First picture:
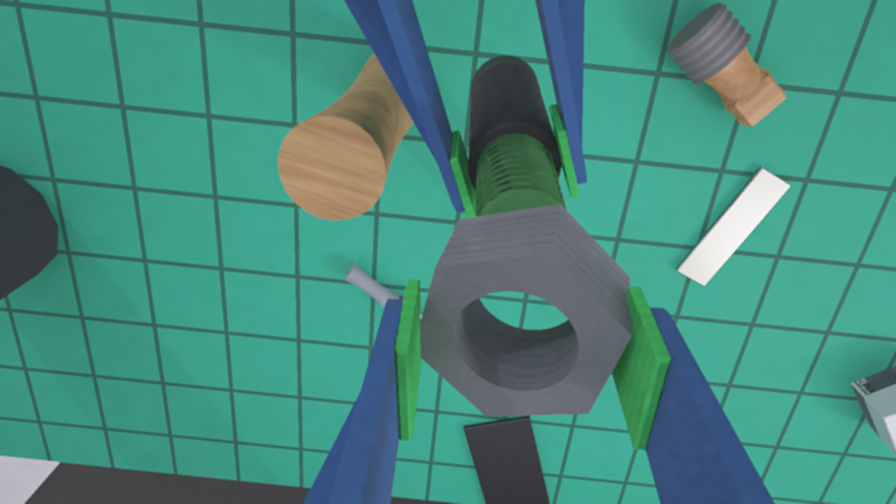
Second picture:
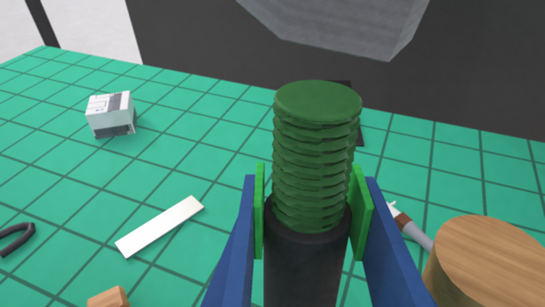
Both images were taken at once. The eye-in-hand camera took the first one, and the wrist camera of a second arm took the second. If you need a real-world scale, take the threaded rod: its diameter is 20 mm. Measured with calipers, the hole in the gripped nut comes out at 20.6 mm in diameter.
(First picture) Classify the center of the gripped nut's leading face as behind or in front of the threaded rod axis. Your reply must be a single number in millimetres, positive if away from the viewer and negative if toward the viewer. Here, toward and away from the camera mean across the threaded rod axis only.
3.0

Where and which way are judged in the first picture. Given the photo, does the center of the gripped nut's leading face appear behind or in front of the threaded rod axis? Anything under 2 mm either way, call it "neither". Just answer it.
Behind

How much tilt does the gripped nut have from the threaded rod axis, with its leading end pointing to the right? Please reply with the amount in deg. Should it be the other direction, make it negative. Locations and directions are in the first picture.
11

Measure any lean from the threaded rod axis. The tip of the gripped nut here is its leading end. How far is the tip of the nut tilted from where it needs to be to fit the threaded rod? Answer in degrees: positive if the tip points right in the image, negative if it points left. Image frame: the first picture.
+11°

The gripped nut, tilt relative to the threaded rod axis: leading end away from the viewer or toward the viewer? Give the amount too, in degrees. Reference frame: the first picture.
Away, 3 degrees

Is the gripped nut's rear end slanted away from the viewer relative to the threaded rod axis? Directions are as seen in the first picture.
No

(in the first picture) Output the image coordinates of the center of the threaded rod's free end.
[523, 232]

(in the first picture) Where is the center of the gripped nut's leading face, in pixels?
[528, 286]

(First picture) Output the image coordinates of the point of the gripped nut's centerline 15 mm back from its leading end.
[516, 335]

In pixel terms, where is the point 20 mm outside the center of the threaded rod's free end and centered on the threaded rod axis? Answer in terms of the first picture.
[530, 289]

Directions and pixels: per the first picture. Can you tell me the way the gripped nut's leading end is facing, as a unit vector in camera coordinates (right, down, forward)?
[0.24, -0.49, 0.84]

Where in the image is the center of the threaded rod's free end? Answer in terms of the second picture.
[317, 95]

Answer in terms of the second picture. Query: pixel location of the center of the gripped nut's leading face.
[325, 21]

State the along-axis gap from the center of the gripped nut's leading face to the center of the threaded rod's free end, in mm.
14.9 mm

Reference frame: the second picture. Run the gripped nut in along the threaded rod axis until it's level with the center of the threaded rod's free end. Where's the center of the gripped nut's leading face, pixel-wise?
[319, 90]

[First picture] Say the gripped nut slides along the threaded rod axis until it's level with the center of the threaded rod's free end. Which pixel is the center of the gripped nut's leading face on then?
[523, 245]

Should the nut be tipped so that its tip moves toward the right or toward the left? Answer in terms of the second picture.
Its tip should move toward the right.

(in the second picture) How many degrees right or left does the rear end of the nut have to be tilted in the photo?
11° left.

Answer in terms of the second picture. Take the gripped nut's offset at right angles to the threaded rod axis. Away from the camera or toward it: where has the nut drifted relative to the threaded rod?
Away from it
